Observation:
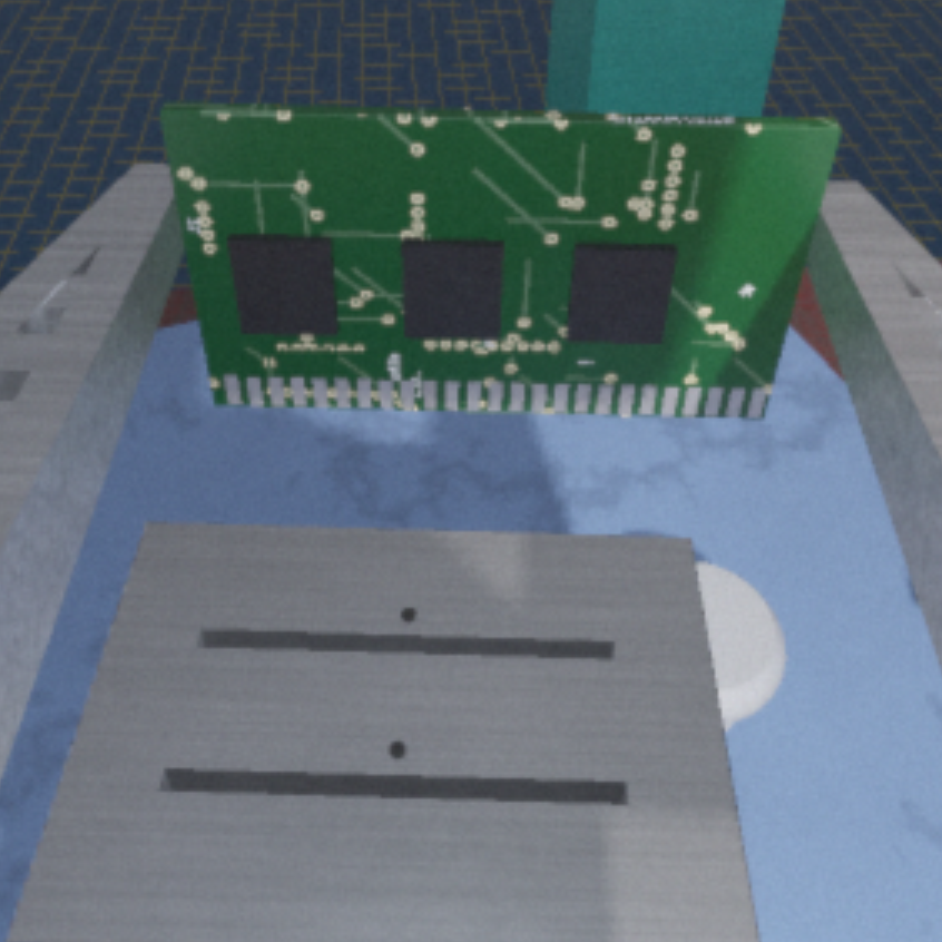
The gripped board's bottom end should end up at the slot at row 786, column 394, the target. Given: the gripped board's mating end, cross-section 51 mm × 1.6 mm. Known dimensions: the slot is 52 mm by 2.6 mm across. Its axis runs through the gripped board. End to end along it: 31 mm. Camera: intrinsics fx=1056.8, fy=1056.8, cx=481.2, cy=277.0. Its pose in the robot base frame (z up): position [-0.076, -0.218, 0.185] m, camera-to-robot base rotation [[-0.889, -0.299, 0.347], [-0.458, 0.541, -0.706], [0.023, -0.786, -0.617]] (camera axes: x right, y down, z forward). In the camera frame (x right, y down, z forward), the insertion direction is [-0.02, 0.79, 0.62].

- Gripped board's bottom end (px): (489, 407)
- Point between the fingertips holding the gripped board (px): (496, 197)
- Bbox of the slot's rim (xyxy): [158, 768, 628, 804]
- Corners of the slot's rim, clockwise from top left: (164, 768), (626, 781), (628, 804), (158, 791)
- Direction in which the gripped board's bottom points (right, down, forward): [-0.02, 0.79, 0.62]
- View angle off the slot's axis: 26°
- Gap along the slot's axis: 47 mm
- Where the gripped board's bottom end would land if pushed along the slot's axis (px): (478, 683)
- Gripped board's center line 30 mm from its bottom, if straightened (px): (500, 127)
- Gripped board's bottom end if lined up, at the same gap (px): (379, 512)
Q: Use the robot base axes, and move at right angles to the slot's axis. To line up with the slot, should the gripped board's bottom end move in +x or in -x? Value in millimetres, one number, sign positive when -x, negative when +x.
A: -3
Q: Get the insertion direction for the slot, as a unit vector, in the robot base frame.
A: [0.00, 0.00, -1.00]
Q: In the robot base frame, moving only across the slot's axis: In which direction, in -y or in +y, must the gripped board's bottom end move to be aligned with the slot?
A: +y
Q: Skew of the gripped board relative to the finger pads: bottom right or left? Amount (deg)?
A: 0°
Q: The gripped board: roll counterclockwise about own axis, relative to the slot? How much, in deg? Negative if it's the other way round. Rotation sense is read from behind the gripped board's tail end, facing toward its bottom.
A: 0
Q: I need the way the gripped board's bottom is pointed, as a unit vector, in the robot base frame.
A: [0.00, 0.00, -1.00]
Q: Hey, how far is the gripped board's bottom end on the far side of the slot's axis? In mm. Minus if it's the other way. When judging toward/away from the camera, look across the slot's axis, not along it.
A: 12
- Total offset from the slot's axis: 16 mm
